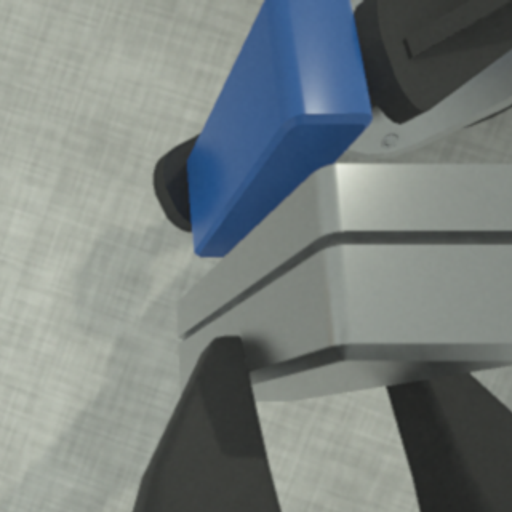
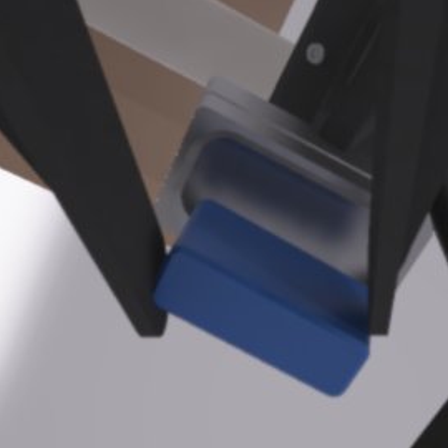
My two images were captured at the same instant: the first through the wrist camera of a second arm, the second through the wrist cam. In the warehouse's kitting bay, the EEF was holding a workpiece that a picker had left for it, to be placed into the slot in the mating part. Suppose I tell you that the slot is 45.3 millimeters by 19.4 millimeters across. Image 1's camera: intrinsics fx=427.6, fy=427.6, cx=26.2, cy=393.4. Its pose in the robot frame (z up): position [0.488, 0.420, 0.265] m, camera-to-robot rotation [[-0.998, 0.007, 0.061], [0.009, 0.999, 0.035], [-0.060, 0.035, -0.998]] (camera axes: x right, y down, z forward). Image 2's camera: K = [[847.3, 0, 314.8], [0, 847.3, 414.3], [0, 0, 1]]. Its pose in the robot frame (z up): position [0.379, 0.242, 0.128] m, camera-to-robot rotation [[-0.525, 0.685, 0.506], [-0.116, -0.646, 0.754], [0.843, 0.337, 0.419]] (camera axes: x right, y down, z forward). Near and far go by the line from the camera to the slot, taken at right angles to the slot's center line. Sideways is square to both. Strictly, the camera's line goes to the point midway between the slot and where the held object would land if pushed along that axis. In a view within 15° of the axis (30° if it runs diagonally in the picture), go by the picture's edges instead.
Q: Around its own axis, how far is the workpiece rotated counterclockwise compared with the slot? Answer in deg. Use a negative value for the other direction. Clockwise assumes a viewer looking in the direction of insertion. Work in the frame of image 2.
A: -1
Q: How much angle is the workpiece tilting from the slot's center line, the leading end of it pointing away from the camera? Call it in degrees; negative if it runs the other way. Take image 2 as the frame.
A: 2
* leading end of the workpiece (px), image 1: [263, 206]
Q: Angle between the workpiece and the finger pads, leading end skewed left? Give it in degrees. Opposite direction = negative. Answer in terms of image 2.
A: -4
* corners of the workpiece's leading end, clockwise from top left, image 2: [205, 198], [372, 291], [344, 334], [182, 246]
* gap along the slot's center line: 10.0 mm
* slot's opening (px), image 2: [291, 225]
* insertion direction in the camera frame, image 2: [0.01, -0.59, 0.81]
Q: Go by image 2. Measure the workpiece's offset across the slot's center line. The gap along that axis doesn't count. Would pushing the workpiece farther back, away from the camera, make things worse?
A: Yes
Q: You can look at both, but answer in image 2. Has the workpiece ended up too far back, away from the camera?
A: Yes
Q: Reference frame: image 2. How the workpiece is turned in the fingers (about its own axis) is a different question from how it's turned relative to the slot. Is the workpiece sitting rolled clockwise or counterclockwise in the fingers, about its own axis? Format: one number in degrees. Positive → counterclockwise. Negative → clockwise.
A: -30
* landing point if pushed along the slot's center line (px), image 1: [267, 257]
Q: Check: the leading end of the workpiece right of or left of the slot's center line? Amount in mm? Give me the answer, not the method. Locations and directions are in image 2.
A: left, 1.9 mm
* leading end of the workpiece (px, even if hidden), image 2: [277, 269]
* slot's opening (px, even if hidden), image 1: [297, 258]
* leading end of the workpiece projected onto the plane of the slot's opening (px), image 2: [280, 247]
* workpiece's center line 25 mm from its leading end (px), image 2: [259, 326]
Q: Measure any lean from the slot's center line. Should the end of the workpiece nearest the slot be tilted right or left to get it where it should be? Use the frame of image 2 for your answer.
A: left
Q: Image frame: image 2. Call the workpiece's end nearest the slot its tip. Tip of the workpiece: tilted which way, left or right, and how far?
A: 5° to the right
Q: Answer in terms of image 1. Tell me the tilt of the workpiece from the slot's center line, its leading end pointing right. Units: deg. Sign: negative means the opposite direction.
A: 2
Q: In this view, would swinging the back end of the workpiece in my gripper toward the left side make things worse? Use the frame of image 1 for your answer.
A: Yes
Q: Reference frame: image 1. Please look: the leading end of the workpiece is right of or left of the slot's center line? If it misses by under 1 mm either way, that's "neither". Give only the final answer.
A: left
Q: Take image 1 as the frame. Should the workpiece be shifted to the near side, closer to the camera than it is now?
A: No
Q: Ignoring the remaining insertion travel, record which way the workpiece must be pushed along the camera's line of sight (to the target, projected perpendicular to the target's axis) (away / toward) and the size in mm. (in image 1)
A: Away, 3.0 mm
